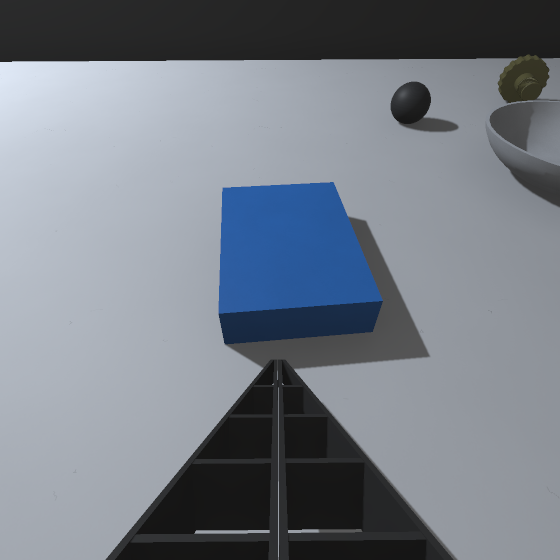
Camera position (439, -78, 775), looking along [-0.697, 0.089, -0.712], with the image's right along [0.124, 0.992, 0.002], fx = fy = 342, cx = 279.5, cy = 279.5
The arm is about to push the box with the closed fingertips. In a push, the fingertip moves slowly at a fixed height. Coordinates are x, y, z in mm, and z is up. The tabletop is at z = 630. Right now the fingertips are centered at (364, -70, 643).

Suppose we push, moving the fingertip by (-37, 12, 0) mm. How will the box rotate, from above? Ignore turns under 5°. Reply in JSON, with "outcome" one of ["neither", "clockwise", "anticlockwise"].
{"outcome": "neither"}
